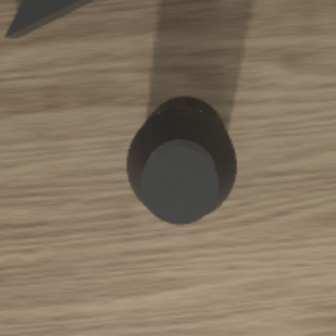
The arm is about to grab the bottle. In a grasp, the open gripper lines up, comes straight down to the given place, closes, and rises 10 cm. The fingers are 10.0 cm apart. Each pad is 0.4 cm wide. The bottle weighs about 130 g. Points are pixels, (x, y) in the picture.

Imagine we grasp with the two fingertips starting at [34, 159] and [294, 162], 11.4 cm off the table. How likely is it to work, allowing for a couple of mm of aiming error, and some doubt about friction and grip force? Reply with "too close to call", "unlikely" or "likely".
too close to call
